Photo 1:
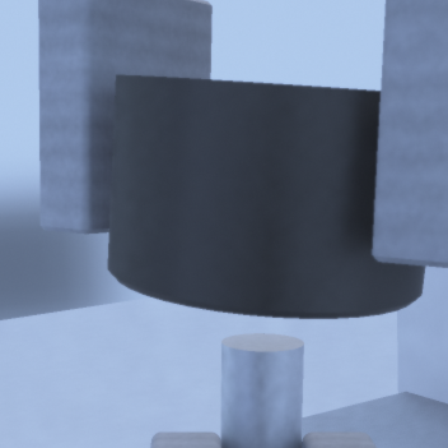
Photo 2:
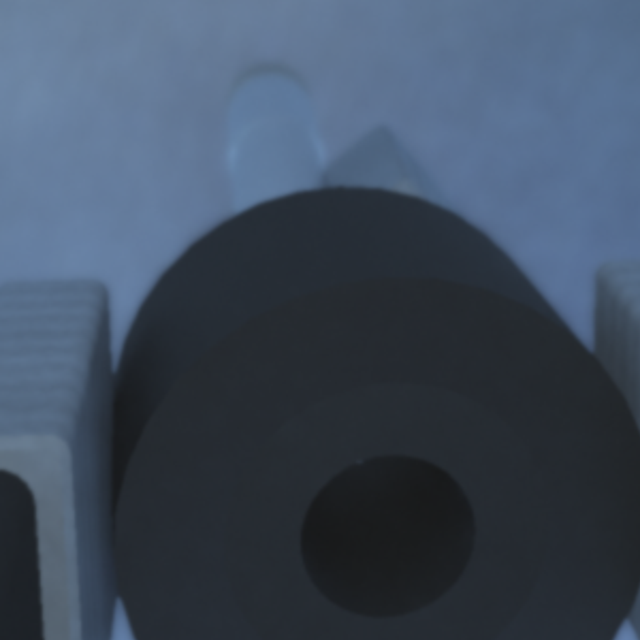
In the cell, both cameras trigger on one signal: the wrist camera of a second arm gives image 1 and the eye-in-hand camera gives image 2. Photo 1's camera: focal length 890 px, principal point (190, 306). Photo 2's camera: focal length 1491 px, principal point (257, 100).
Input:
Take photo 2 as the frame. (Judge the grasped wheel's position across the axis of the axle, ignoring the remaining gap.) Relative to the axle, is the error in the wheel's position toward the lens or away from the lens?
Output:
Away from the lens

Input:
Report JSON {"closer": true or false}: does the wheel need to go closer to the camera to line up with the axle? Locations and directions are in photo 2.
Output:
{"closer": true}

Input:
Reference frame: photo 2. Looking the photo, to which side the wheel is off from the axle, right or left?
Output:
Right

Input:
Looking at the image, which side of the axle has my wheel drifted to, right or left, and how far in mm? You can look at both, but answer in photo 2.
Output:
Right, 2.0 mm

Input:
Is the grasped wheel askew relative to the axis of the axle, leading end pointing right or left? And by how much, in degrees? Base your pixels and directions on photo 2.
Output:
5° left

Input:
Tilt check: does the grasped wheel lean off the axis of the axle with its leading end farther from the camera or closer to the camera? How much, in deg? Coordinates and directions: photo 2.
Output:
1° closer

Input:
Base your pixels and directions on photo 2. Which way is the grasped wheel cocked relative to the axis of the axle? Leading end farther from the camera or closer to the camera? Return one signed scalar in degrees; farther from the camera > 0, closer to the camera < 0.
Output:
-1
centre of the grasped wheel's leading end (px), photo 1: (262, 281)
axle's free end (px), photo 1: (262, 342)
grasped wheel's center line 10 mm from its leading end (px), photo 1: (270, 186)
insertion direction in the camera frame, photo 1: [0.00, 0.98, 0.18]
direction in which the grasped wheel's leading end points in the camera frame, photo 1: [-0.06, 0.97, 0.23]
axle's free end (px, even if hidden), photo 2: (295, 311)
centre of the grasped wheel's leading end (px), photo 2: (336, 399)
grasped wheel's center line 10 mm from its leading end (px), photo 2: (360, 461)
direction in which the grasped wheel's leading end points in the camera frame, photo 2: [-0.10, -0.22, 0.97]
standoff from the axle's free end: 7.6 mm
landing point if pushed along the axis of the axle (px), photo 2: (329, 359)
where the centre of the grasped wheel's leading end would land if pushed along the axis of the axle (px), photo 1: (261, 351)
